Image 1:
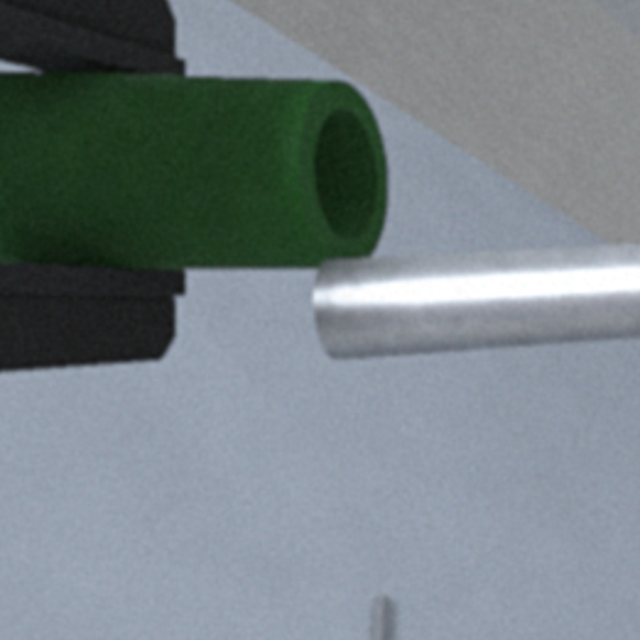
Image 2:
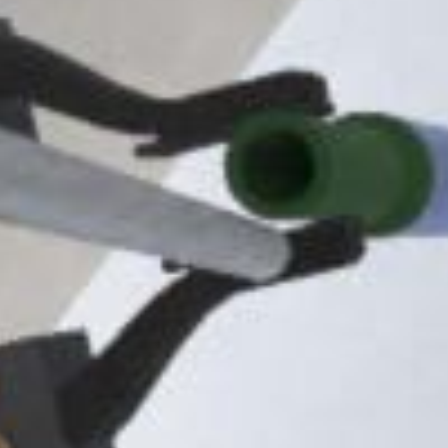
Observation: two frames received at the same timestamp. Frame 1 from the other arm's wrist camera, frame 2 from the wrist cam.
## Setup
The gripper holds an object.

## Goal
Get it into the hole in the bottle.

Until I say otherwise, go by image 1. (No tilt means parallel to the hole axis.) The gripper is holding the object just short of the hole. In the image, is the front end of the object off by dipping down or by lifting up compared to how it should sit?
down

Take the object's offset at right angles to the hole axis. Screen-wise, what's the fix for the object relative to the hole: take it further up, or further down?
Take it further up on the screen.

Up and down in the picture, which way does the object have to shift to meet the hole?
Up

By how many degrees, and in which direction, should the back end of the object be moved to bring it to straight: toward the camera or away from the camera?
6°, toward the camera

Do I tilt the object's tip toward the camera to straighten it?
No.

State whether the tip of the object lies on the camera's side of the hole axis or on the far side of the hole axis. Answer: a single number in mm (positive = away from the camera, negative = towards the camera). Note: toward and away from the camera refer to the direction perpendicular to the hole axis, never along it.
-4.3
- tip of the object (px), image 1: [333, 310]
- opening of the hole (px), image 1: [347, 175]
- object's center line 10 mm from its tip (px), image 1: [509, 299]
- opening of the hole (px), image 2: [277, 166]
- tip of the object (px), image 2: [260, 251]
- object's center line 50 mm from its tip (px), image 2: [112, 208]
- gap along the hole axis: 0.9 mm
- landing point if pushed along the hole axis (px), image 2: [262, 251]
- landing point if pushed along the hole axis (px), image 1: [318, 310]

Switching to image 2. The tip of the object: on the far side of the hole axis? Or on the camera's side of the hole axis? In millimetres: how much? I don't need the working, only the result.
far side, 1.5 mm
